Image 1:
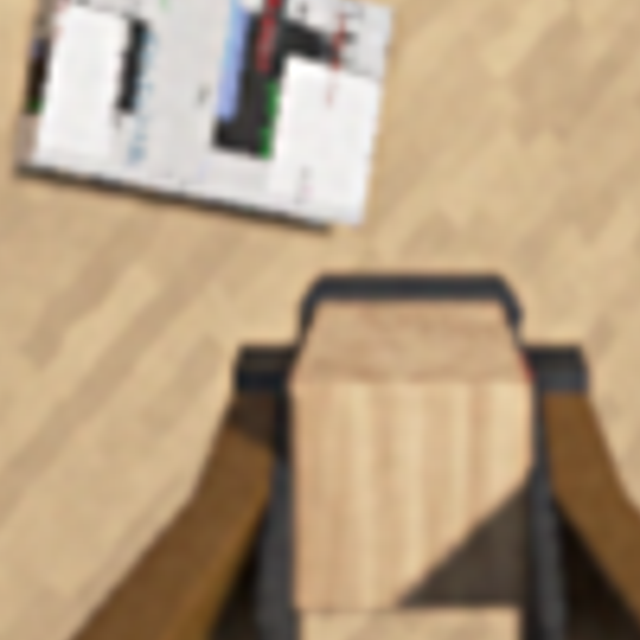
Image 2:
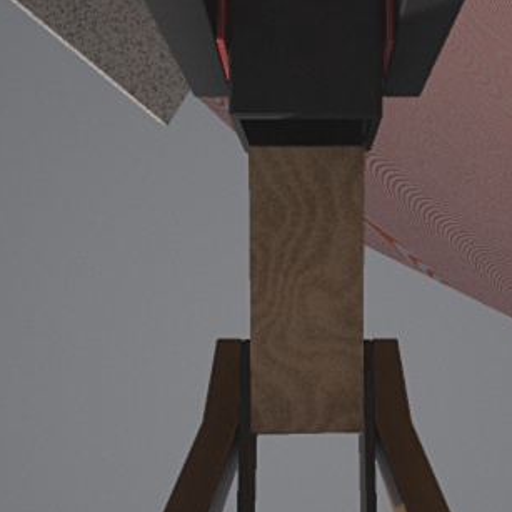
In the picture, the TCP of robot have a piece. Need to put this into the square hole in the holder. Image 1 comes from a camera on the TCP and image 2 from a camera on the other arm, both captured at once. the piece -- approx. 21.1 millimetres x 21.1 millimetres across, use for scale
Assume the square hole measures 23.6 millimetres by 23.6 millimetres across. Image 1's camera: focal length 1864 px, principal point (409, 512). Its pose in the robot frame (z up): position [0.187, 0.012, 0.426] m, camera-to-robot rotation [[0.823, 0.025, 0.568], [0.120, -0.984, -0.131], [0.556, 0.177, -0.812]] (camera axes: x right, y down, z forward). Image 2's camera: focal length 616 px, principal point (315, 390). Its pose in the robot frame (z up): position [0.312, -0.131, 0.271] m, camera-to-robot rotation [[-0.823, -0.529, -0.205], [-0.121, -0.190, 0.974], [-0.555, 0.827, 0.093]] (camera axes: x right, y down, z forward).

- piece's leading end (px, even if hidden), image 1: (409, 392)
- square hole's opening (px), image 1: (410, 404)
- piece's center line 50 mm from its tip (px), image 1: (409, 492)
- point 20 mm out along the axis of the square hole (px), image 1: (410, 429)
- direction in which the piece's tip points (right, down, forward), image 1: [0.00, -0.25, 0.97]
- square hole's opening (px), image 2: (306, 137)
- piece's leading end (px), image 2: (307, 162)
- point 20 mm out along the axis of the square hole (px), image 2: (306, 242)
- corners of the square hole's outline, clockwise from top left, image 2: (238, 118), (373, 118), (362, 152), (252, 152)
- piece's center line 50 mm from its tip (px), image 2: (307, 411)
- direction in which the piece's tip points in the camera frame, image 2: [0.00, -1.00, -0.08]
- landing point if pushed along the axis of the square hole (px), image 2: (307, 139)
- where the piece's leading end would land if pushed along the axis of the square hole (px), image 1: (409, 387)
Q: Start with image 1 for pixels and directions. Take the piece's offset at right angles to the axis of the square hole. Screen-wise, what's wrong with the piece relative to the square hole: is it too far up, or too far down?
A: It's too far up on the screen.
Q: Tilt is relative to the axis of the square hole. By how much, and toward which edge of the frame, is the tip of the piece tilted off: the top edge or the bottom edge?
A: 3° toward the top edge
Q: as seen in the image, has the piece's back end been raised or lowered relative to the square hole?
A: it's been lowered.
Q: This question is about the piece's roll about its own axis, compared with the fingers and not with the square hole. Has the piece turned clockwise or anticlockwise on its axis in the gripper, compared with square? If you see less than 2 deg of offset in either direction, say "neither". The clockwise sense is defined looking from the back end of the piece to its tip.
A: neither
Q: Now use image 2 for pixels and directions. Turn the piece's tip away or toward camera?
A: toward
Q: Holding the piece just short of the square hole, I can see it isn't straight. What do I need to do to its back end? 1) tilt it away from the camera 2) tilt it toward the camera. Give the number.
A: 1
